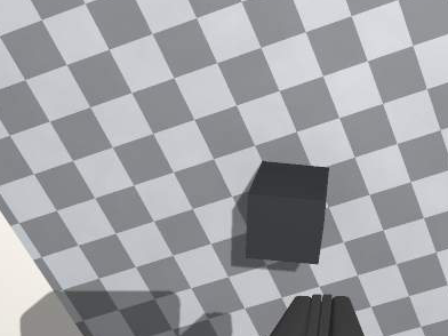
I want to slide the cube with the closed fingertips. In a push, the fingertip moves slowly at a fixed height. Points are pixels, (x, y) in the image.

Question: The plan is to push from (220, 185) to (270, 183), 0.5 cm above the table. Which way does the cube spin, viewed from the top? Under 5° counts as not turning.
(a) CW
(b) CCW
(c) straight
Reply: a
